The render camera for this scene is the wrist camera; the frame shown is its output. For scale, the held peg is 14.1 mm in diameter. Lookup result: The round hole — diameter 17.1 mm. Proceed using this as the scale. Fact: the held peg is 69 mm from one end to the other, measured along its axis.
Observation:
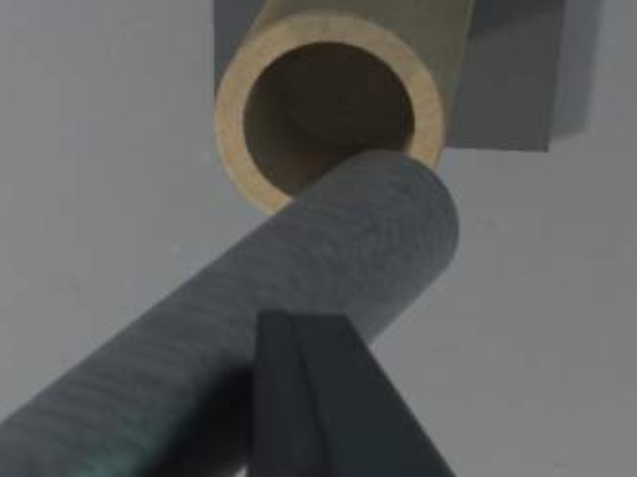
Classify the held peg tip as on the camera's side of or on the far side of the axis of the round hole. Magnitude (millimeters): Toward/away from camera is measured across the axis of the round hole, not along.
far side, 2.7 mm

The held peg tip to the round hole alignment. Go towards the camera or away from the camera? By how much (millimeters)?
towards, 2.7 mm

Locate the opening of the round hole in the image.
(327, 126)

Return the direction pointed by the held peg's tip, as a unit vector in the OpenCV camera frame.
[0.56, -0.46, 0.69]

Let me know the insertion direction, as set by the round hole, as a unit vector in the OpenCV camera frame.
[0.27, -0.53, 0.80]

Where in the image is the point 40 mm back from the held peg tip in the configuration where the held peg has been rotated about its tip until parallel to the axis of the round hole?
(329, 445)

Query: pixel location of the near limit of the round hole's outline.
(352, 44)

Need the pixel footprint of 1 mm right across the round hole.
10.1

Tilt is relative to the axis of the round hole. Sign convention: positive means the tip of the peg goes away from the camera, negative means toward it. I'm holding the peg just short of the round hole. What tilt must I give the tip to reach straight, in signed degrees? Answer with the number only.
4

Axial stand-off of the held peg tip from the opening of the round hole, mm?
11.8 mm

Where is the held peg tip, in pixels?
(387, 222)

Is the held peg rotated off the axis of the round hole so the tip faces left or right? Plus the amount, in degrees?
right, 18°

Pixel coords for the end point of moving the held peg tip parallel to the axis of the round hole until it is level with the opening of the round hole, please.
(400, 174)
